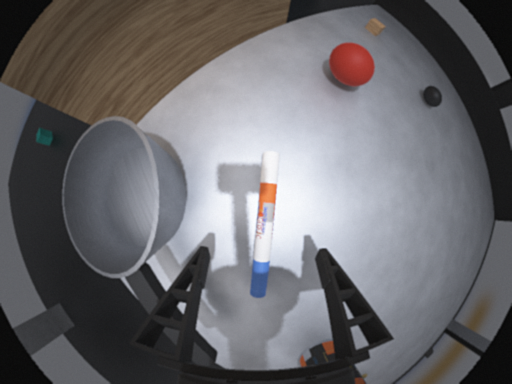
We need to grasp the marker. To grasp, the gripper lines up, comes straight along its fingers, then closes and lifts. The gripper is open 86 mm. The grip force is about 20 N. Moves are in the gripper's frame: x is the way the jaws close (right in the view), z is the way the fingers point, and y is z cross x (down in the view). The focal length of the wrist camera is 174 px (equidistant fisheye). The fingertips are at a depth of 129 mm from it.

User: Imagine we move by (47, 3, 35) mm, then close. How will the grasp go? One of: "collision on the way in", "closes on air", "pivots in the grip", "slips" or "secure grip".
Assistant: collision on the way in

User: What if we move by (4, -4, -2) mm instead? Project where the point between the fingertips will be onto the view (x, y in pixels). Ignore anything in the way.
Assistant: (269, 253)

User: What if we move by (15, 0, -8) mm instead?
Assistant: (284, 263)

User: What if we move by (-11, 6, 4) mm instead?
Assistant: (250, 255)

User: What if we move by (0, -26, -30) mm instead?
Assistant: (269, 269)

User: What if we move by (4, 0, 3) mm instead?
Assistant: (268, 251)

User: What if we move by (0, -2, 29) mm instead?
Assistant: (263, 226)
